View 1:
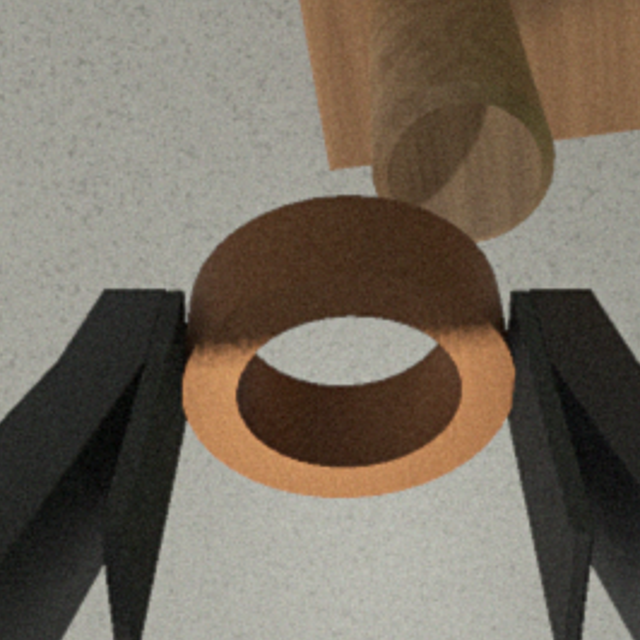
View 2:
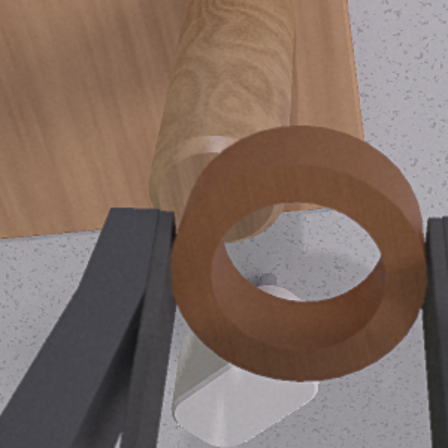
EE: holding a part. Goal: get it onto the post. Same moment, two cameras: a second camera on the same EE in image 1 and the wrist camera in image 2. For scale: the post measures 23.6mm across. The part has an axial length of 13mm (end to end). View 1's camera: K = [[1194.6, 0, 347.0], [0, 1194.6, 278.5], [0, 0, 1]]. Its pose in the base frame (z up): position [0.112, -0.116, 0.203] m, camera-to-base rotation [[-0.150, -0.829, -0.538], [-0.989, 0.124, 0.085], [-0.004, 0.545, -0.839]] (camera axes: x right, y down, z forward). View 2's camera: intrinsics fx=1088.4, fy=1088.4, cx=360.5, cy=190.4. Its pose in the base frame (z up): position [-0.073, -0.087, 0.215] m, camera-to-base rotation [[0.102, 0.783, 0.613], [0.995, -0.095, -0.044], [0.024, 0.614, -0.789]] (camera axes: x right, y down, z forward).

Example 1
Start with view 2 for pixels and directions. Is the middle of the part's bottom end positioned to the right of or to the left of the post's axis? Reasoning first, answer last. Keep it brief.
Leading end at [303, 233], post at [216, 198]
Gap along the axis ≈ 18.9 mm
Pushed straight on, it lands at [305, 160]
Its miss has a component of 85.8 px right
Scale that way ≈ 5.96 px/mm
Offset = 85.8 / 5.96 = 14.4 mm
So: Right
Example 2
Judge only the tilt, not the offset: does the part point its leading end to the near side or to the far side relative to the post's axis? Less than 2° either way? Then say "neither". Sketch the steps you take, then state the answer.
If it were straight, the part would be seen about 40° from end-on
It's seen about 30° from end-on
Its rear end leans 40 - 30 = 10° to the near side, so its leading end points to the far side
So: Far side
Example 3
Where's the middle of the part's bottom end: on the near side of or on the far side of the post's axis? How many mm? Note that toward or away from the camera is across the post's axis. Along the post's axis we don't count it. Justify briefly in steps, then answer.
View 2: leading end at [303, 233], post at [216, 198]
View 1: leading end at [345, 314], post at [464, 173]
Let g be the gap along the axis, d the offset away from view 2's camera, and s the offset to the right in view 2
s ≈ 14.4 mm
In view 2 it looks 3.5 mm out along the axis: 0.63 g + 0.78 d - 0.05 s = 3.5
In view 1 it looks 13.9 mm out along the axis: 0.48 g - 0.85 d - 0.23 s = 13.9
Solving: g = 18.7 mm, d = -9.7 mm
So: 9.7 mm to the near side
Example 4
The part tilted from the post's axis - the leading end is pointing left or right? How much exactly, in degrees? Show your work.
Leading end at [303, 233]
10 mm back along its center line: [299, 268]
If it were straight, that would be at [302, 277]
The difference has a component of 3.8 px left
At about 6.9 px/mm, that's 3.8 / 6.9 = 0.6 mm
Its rear end leans asin(0.6 / 10) = 3° that way, so its leading end points right
So: 3° right
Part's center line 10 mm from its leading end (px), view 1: [348, 377]
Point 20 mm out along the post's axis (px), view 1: [478, 256]
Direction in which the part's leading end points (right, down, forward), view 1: [-0.04, -0.68, 0.73]
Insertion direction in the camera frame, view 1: [0.00, -0.54, 0.84]
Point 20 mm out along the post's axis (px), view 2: [206, 278]
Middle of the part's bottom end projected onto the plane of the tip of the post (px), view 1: [345, 231]
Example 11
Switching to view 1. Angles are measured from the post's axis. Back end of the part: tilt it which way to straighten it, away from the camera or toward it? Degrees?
Toward the camera, 10°
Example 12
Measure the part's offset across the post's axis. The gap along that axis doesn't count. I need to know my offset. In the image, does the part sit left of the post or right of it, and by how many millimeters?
Left of it, 15.8 mm
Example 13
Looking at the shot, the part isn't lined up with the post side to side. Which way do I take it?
Right
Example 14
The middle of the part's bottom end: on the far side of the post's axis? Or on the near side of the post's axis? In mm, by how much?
7.3 mm to the far side
